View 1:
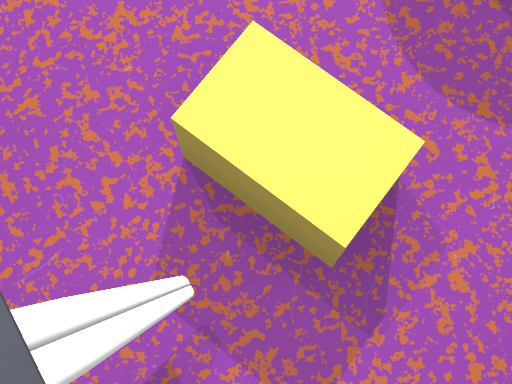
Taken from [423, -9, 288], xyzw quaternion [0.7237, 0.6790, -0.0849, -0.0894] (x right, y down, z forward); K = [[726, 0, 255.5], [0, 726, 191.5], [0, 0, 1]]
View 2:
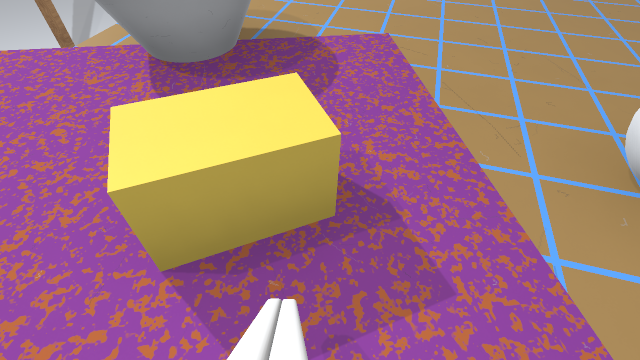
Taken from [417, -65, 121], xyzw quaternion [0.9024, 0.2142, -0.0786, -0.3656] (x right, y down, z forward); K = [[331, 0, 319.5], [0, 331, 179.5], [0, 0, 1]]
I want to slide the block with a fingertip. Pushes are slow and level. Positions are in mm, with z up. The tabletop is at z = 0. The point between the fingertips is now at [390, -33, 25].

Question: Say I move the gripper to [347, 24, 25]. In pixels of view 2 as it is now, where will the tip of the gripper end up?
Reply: [263, 150]

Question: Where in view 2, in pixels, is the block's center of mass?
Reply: [232, 166]

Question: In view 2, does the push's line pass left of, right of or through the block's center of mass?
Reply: Right of it

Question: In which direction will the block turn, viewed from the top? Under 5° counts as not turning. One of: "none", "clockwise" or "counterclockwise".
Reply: counterclockwise

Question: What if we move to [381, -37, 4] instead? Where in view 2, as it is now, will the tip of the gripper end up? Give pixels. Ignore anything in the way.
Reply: [255, 332]

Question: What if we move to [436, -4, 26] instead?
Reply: [460, 289]
